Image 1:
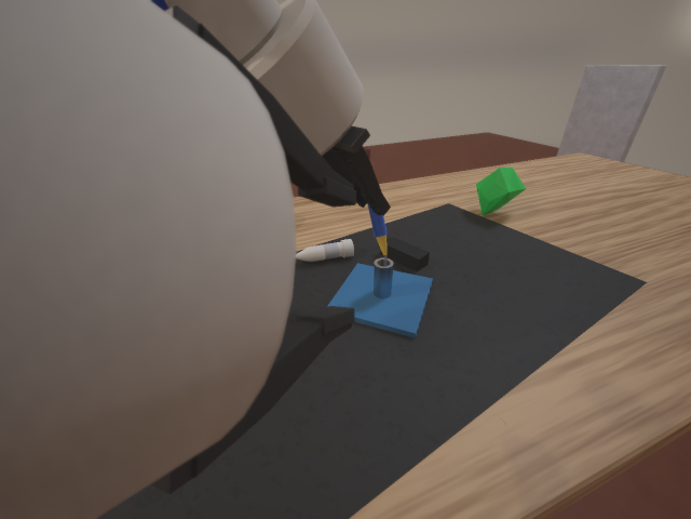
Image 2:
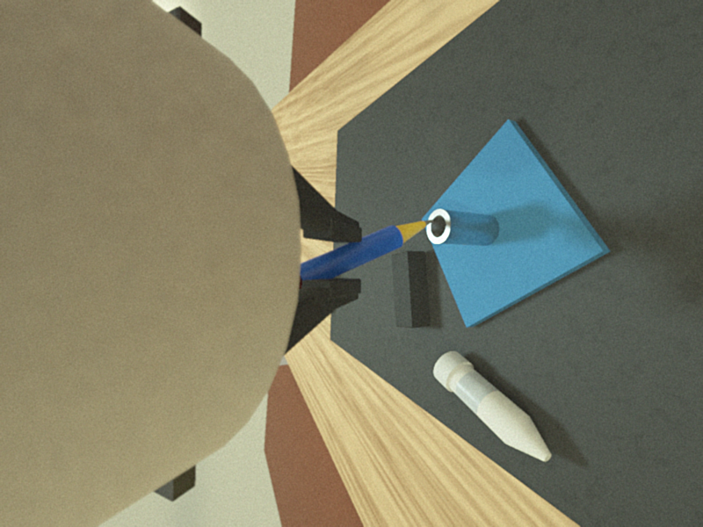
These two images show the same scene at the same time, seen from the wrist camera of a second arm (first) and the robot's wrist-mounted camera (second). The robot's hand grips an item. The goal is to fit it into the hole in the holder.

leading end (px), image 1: [386, 261]
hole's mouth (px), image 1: [383, 262]
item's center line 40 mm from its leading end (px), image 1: [377, 218]
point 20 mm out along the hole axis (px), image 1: [384, 244]
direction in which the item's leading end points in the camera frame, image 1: [0.23, 0.95, 0.21]
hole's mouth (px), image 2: [438, 226]
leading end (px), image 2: [432, 220]
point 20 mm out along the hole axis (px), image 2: [406, 223]
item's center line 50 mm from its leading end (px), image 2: [352, 255]
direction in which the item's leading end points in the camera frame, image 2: [0.84, -0.38, 0.39]
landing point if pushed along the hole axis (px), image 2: [437, 220]
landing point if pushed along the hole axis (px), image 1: [386, 264]
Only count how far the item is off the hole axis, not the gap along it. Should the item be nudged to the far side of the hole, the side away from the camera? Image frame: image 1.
Yes
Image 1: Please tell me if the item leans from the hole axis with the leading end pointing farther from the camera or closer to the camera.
closer
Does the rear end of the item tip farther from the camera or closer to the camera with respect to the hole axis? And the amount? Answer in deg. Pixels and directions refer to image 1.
farther, 18°
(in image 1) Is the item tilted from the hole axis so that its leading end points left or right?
right
